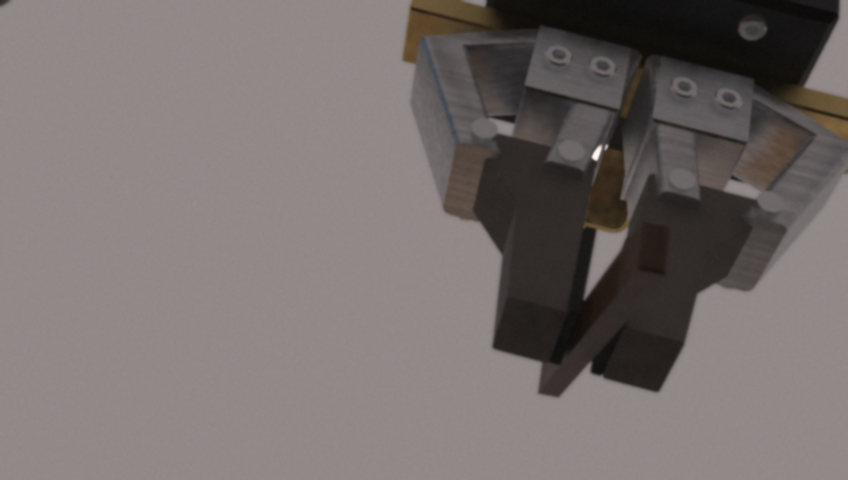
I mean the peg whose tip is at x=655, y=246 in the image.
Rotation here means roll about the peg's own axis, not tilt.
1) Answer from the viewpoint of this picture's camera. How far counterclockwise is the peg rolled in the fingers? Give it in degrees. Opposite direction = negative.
5.1

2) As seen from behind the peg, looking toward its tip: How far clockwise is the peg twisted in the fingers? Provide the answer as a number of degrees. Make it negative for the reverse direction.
5.1
